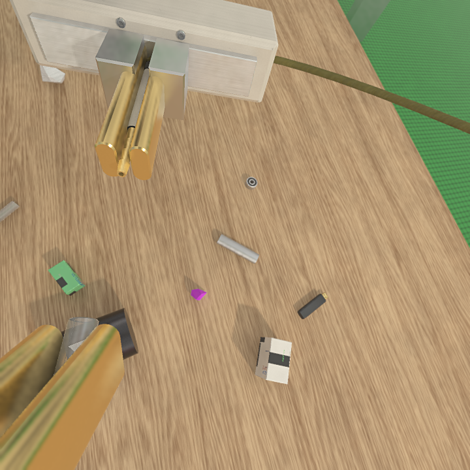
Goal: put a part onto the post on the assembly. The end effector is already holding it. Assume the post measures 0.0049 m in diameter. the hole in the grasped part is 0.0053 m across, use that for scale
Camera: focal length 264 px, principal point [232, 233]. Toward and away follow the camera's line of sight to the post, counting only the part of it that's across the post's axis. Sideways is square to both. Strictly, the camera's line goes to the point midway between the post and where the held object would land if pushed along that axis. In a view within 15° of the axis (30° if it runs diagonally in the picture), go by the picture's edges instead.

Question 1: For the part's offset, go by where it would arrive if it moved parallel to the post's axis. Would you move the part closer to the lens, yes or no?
Yes
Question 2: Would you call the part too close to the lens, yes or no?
No
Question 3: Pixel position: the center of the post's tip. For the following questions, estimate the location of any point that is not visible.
[121, 174]
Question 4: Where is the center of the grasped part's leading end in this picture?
[83, 320]
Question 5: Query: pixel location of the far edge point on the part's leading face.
[83, 322]
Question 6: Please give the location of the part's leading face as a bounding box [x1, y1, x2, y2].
[68, 316, 98, 323]
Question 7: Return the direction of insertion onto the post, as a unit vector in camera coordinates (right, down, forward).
[-0.01, -0.86, 0.51]
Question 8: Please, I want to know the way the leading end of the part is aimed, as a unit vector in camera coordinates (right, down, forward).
[-0.05, -0.86, 0.51]
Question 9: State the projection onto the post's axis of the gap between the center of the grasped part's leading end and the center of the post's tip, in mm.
62.3 mm
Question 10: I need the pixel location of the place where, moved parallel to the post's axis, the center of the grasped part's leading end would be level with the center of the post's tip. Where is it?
[122, 177]
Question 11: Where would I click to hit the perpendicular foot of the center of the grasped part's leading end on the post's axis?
[81, 318]
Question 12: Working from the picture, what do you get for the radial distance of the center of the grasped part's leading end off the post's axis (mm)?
2.3 mm
